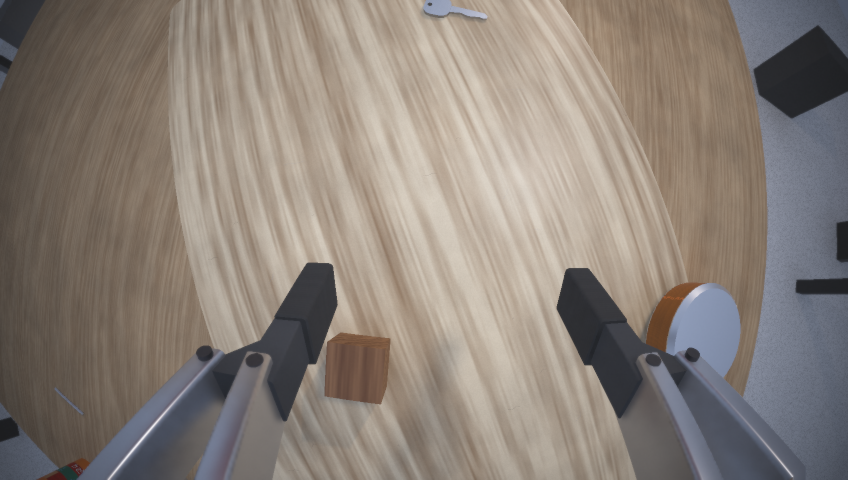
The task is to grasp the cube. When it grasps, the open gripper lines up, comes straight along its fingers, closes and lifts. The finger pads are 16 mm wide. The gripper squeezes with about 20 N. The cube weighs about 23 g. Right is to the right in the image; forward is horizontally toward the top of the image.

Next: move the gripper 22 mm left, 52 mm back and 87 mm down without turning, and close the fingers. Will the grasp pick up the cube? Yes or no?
No

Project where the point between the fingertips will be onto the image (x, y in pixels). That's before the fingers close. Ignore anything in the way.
[404, 365]

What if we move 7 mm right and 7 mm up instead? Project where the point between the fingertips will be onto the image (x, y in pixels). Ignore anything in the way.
[473, 289]

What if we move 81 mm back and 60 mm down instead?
[441, 425]

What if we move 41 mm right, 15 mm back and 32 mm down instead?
[532, 316]

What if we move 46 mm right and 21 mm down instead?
[550, 284]
